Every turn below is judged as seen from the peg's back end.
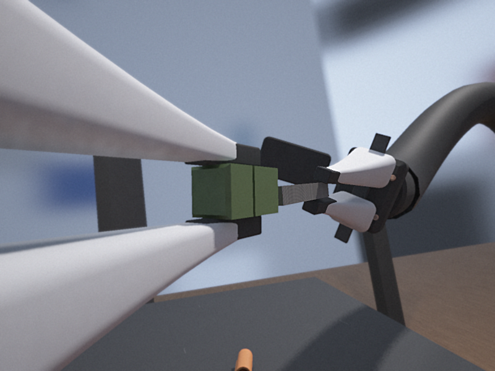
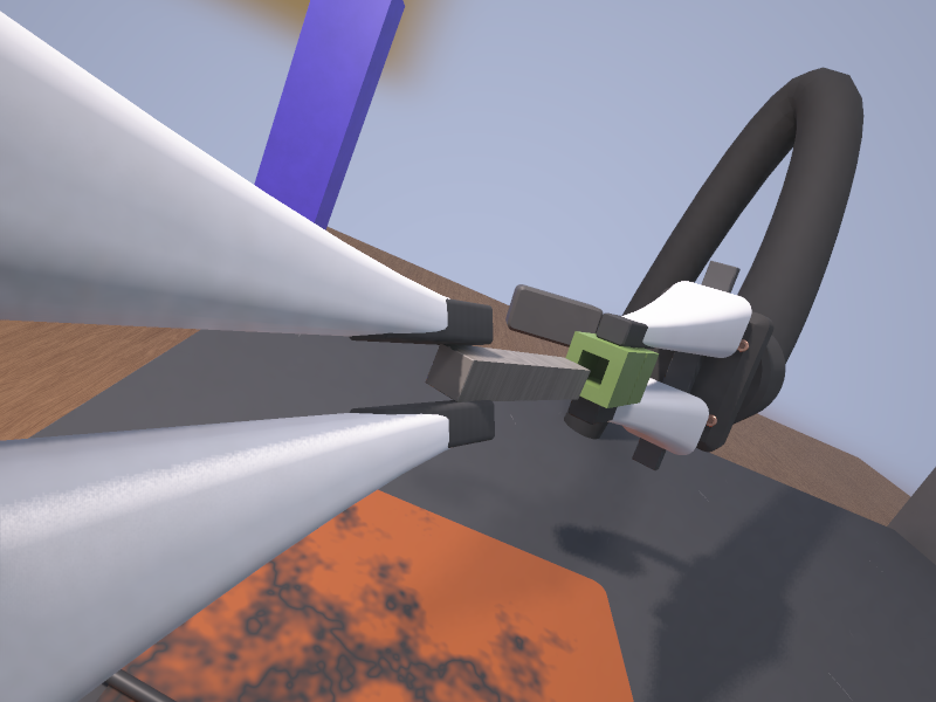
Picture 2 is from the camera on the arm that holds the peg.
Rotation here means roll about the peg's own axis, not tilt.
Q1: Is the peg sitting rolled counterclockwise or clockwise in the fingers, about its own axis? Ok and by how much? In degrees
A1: clockwise, 26 deg
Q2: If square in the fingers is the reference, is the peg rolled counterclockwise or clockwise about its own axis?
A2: clockwise
